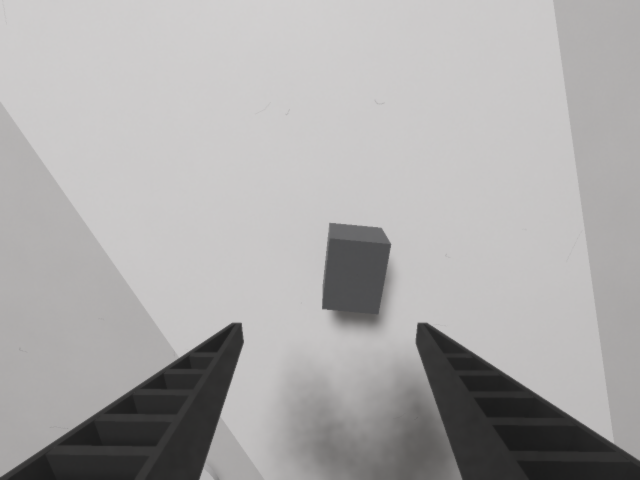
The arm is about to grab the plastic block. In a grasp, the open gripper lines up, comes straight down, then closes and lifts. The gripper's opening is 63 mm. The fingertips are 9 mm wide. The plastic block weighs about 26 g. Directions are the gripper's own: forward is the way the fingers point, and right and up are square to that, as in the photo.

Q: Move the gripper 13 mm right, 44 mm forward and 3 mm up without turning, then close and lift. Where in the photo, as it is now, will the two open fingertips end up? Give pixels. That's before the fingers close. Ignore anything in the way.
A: [291, 273] and [417, 272]

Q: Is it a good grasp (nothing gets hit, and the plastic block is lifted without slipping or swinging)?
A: Yes
